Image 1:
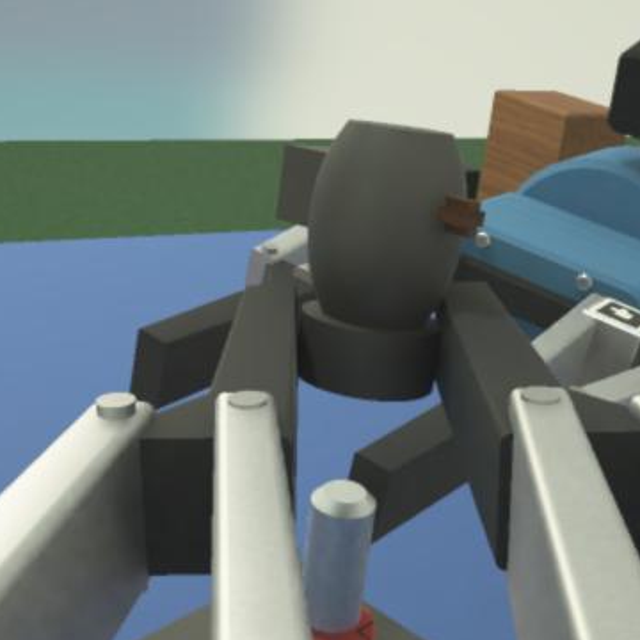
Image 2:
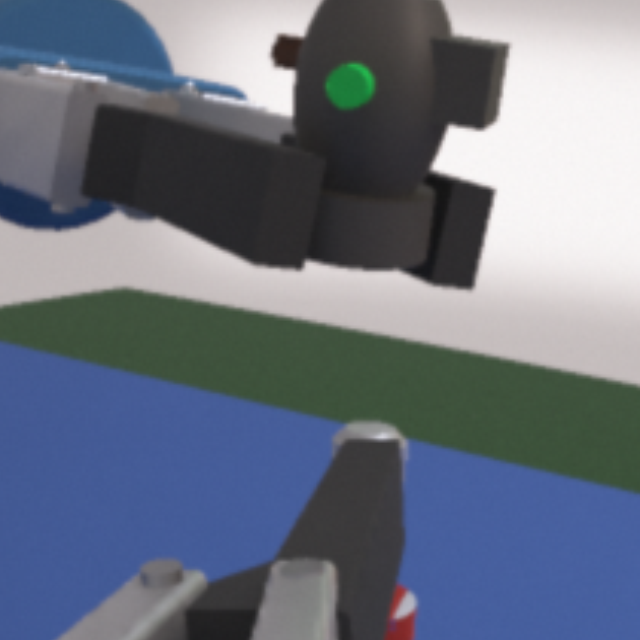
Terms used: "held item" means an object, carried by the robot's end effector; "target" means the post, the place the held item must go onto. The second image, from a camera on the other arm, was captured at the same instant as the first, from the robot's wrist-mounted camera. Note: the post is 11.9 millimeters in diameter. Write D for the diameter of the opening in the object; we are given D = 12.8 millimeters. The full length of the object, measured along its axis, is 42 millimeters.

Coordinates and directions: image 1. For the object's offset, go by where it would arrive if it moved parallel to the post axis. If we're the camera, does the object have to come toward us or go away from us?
away from us

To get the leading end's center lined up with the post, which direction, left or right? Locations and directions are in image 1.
Left

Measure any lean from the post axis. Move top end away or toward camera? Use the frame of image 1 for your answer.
toward

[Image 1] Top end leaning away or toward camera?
away
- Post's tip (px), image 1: (344, 491)
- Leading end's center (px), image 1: (362, 379)
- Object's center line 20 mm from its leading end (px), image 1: (380, 261)
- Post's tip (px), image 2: (370, 428)
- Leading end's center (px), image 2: (353, 249)
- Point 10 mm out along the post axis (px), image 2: (374, 366)
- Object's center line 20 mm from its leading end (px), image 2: (369, 127)
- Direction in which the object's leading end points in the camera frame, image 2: [-0.15, 0.90, 0.41]
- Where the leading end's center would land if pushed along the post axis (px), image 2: (342, 413)
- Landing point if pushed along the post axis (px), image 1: (344, 519)
